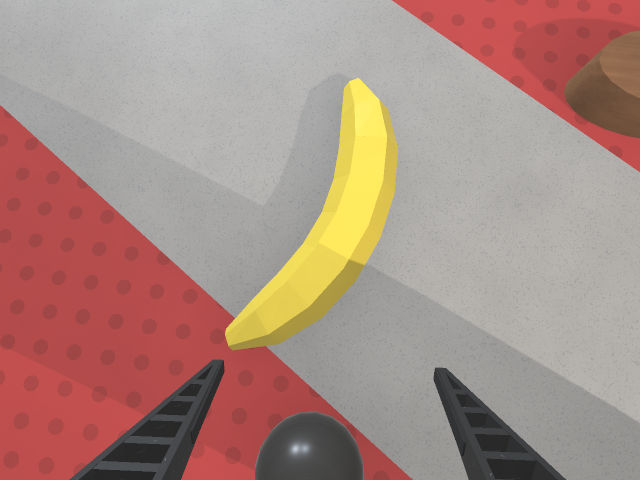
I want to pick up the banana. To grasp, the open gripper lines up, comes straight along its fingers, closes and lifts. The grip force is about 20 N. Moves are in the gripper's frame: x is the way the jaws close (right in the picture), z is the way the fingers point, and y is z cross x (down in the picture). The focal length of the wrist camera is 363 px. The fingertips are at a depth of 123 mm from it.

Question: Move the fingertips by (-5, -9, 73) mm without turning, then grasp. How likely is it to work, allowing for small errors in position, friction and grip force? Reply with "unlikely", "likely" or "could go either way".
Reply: unlikely

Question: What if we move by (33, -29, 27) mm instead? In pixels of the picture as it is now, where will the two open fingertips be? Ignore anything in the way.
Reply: (325, 257) and (514, 262)

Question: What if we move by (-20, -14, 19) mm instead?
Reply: (182, 299) and (370, 305)

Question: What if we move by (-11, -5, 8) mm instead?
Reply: (198, 339) and (397, 345)

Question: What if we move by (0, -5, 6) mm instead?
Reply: (227, 342) and (431, 349)
